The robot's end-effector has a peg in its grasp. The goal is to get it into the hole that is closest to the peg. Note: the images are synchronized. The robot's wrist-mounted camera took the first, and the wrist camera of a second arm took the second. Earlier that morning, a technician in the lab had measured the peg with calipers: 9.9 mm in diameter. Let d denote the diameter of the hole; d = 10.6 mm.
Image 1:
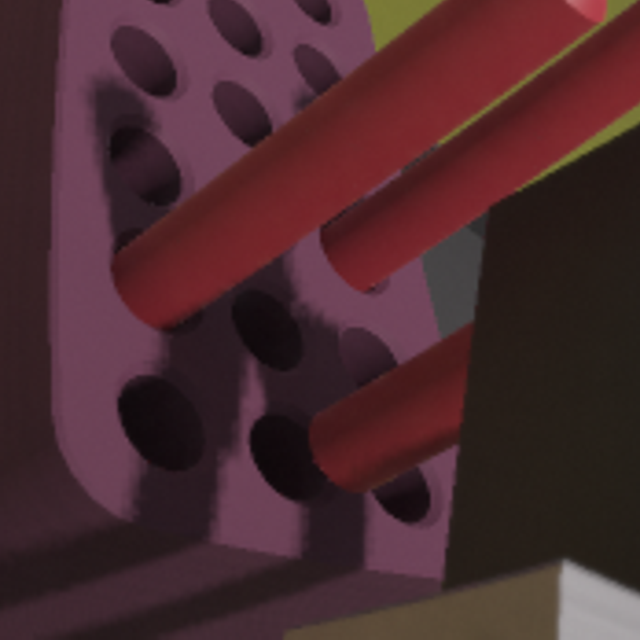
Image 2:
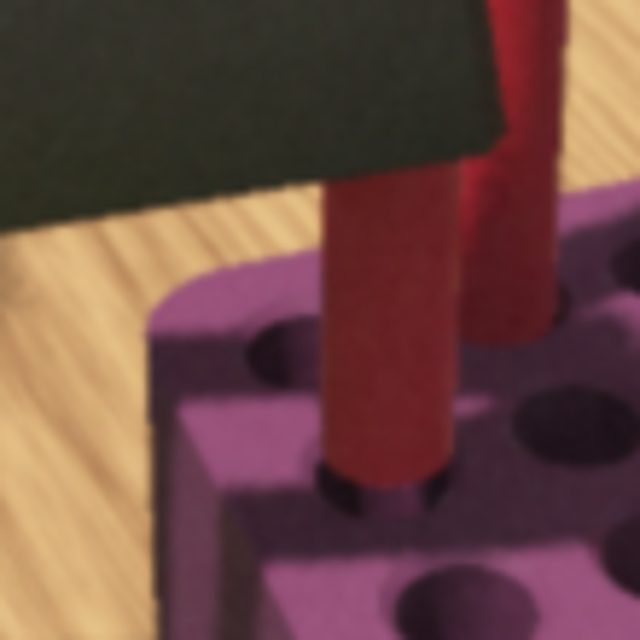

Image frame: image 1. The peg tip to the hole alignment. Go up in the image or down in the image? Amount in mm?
2.3 mm up
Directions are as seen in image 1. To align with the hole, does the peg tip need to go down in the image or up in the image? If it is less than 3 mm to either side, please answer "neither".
neither
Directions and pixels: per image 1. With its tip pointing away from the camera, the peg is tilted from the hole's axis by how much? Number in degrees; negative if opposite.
0
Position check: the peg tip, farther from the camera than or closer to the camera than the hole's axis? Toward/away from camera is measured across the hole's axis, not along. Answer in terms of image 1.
farther
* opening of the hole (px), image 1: (294, 453)
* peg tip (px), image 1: (337, 455)
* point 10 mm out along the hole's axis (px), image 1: (357, 419)
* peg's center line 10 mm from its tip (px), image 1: (402, 419)
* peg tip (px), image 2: (386, 455)
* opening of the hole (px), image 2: (383, 464)
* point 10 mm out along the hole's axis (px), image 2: (385, 358)
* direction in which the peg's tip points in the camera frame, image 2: [-0.04, 0.88, 0.47]
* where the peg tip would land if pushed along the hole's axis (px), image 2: (386, 491)
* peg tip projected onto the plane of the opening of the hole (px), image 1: (316, 466)
